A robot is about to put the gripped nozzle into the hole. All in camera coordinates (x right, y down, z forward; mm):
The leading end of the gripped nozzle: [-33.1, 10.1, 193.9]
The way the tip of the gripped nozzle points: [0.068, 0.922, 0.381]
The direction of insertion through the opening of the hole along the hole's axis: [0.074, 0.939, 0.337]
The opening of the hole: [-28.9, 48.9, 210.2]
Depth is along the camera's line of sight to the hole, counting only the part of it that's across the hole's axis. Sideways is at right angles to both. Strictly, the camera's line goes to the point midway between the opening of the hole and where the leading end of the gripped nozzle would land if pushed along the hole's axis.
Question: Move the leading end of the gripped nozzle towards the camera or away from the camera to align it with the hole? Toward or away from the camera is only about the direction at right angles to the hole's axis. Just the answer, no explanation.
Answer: Away
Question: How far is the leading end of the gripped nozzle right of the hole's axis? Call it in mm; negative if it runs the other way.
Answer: -1.6
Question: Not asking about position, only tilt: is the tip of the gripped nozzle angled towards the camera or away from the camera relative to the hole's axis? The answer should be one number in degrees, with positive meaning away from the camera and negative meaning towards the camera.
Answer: 3
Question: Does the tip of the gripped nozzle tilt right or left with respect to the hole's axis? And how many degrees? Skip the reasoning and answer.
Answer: 0 deg
